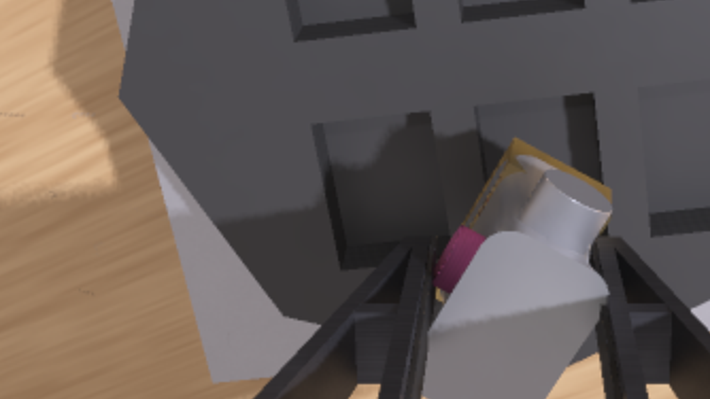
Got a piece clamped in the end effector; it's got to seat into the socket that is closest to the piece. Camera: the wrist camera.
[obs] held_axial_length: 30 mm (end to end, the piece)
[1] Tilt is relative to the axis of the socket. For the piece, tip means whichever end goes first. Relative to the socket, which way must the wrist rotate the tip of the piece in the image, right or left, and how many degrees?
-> Left, 5 degrees

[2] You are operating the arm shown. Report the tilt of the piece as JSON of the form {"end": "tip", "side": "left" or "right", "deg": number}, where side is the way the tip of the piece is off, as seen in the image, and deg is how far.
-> {"end": "tip", "side": "right", "deg": 5}

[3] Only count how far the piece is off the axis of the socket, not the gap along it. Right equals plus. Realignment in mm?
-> 3 mm

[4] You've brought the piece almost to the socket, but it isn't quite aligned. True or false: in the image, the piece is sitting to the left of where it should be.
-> True

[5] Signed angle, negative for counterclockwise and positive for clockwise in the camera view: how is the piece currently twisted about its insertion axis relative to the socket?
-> 35°

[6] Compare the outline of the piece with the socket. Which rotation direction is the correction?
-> Counterclockwise

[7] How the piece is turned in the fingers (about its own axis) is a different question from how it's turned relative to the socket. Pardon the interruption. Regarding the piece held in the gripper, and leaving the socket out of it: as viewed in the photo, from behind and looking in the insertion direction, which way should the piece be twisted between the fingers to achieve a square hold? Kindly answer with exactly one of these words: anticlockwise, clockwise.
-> anticlockwise

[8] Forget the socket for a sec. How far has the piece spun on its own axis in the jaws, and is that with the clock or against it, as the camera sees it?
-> 29 degrees with the clock

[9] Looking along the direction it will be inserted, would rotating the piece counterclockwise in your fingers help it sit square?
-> Yes

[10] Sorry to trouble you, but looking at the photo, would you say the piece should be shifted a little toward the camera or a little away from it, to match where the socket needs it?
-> toward

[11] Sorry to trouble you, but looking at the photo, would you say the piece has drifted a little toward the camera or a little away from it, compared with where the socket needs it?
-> away

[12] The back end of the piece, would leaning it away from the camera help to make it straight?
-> Yes
